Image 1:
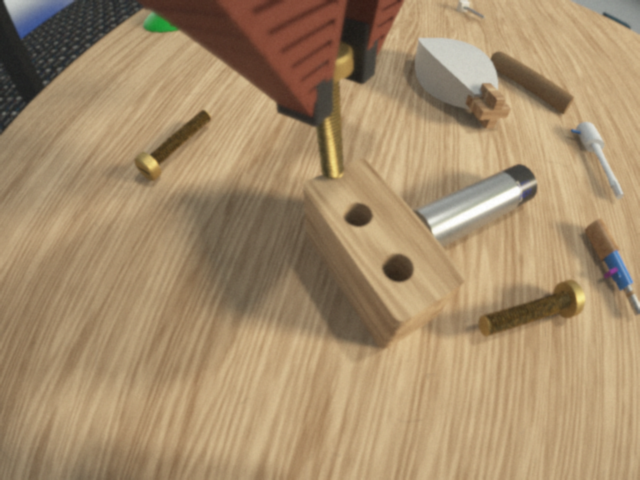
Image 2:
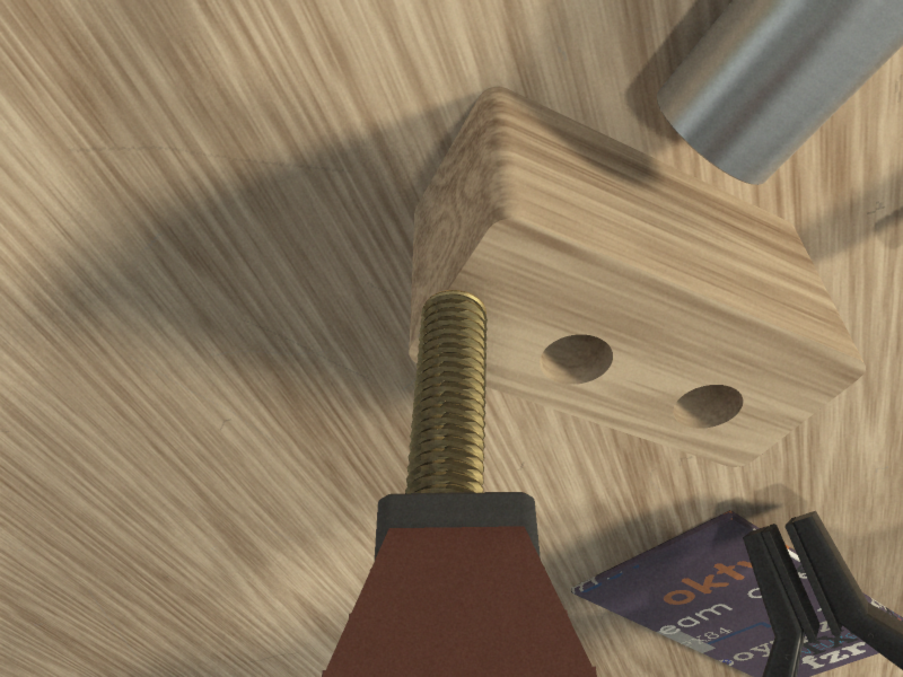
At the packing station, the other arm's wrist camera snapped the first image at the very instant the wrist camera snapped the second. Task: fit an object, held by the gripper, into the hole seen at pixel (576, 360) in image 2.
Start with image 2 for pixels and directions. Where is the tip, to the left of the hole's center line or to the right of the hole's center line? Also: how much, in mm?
14.6 mm left
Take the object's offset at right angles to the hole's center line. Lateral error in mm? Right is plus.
-14.6 mm
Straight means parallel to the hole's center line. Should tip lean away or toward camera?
away
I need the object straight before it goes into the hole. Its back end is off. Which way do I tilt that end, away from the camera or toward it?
Toward the camera.
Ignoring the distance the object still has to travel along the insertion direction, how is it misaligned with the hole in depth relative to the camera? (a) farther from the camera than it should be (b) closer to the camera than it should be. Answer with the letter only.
b
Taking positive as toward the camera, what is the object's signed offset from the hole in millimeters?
+12.1 mm
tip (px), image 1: (332, 171)
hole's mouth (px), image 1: (357, 214)
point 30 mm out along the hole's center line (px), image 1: (366, 143)
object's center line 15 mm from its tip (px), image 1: (329, 139)
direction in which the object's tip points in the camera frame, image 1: [0.08, 0.51, 0.85]
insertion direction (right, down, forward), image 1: [0.01, 0.53, 0.85]
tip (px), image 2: (454, 310)
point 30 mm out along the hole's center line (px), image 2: (611, 570)
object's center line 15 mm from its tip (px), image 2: (449, 411)
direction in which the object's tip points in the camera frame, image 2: [0.04, -0.75, 0.66]
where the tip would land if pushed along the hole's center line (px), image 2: (454, 304)
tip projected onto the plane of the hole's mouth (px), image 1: (332, 174)
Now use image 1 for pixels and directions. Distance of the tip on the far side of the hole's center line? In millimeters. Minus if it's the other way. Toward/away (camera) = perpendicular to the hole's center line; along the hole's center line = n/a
16.5
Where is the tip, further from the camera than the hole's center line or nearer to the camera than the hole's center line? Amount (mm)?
16.5 mm further
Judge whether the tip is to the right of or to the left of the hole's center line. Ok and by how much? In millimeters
9.3 mm left
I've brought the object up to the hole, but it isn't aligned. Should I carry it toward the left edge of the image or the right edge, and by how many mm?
The right edge, 9.3 mm
